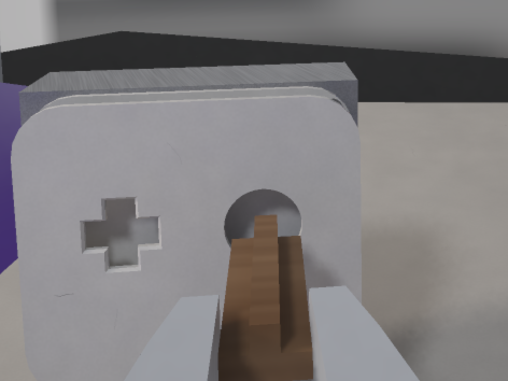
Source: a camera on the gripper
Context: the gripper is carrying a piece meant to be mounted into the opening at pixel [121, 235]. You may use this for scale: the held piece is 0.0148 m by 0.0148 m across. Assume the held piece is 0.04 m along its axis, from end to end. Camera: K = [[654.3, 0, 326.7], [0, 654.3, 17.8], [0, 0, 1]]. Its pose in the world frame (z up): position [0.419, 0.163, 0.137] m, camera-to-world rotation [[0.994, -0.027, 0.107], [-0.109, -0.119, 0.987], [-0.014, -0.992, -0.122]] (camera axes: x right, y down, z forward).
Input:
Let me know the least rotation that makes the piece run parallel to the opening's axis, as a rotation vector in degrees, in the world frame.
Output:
[0, 0, 1]
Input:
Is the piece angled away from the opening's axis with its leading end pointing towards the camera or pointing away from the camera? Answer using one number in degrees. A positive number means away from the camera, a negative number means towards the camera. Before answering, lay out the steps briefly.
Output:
If it were straight, the piece would be seen about 26° from end-on
It's seen about 27° from end-on
Its tail end leans 27 - 26 = 1° away from the camera, so its leading end points towards the camera
Answer: -1
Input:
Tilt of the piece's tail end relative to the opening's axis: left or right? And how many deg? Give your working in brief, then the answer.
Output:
Leading end at (266,247)
30 mm back along its center line: (266,330)
If it were straight, that would be at (270,328)
The difference has a component of 3.5 px left
At about 5.76 px/mm, that's 3.5 / 5.76 = 0.6 mm
Its tail end leans asin(0.6 / 30) = 1° that way, so its leading end points right
Answer: 1 degree left
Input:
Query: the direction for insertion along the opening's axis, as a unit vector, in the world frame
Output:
[0.00, 1.00, 0.00]
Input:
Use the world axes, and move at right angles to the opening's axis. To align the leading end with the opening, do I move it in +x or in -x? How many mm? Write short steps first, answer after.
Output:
Move right ≈ -32.4 mm, along [0.97, 0.00, -0.23]
Move away from the camera ≈ 9.2 mm, along [-0.23, 0.00, -0.97]
x: -32.4 × 0.97 + 9.2 × -0.23 = -33.5 mm
Answer: 33.5 mm -x
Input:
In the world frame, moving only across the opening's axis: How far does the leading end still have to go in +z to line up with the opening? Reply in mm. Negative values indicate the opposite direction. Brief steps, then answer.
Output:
Move right ≈ -32.4 mm, along [0.97, 0.00, -0.23]
Move away from the camera ≈ 9.2 mm, along [-0.23, 0.00, -0.97]
z: -32.4 × -0.23 + 9.2 × -0.97 = -1.5 mm
Answer: -1.5
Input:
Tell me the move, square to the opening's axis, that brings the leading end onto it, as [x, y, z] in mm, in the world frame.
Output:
[-33.6, 0.0, -1.5]
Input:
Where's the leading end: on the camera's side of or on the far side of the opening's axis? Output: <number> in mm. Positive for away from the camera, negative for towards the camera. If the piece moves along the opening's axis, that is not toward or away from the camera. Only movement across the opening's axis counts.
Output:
-9.2
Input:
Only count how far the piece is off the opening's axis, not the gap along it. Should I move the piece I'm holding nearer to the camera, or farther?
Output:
I should move it farther.
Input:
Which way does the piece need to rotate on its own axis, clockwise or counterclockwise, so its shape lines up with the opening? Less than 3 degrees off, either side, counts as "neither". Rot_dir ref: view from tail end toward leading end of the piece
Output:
neither
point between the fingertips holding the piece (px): (265,340)
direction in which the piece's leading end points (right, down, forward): [-0.09, -0.13, 0.99]
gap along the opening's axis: 14.0 mm
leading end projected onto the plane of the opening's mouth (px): (265,220)
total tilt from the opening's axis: 1 degree
